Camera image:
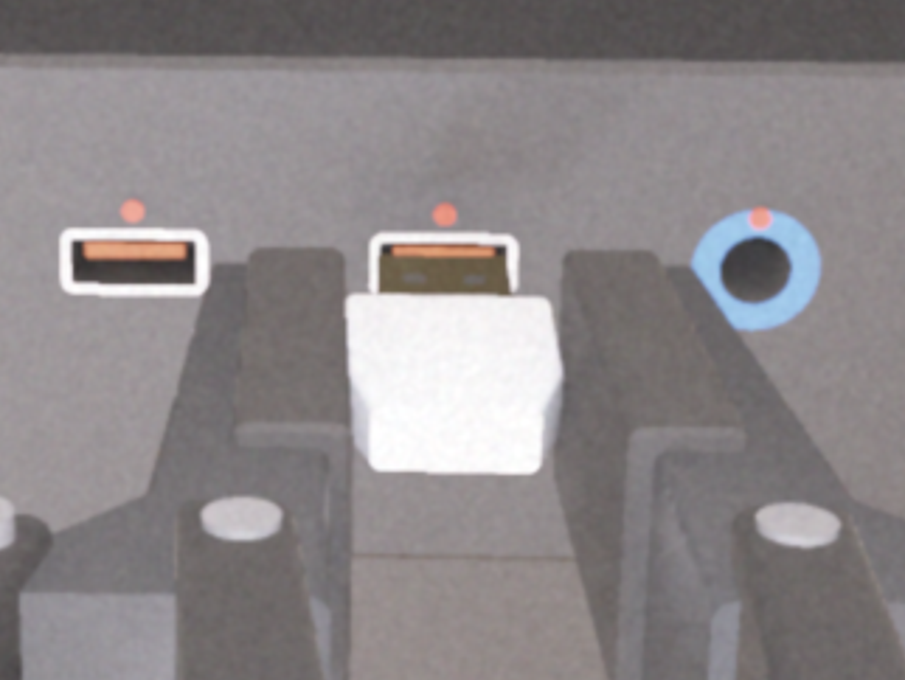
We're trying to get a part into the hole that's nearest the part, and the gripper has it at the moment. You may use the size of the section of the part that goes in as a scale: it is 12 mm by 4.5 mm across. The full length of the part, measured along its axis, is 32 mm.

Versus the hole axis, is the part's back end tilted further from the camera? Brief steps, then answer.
If it were straight, the part would be seen about 21° from end-on
It's seen about 24° from end-on
Its back end leans 24 - 21 = 3° further from the camera, so its leading end points nearer to the camera
Answer: yes
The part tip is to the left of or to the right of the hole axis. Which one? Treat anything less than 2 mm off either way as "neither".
neither
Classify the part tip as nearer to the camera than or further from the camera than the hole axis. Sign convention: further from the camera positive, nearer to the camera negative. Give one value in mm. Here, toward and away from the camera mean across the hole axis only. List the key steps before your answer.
Leading end at (441, 276), hole at (443, 266)
Gap along the axis ≈ 8.4 mm
Pushed straight in, it lands at (437, 246)
Its miss has a component of 20.6 px nearer to the camera
Scale that way ≈ 9.8 px/mm
Offset = 20.6 / 9.8 = 2.1 mm
Answer: -2.1
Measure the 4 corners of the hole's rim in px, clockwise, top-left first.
(378, 240), (509, 242), (507, 291), (377, 289)
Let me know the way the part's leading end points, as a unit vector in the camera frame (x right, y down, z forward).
[0.05, -0.37, 0.93]
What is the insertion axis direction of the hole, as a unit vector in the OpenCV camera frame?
[0.03, -0.32, 0.95]
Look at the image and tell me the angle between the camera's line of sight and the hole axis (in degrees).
20
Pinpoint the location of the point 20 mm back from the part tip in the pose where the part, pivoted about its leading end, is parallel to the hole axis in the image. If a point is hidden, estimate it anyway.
(453, 360)
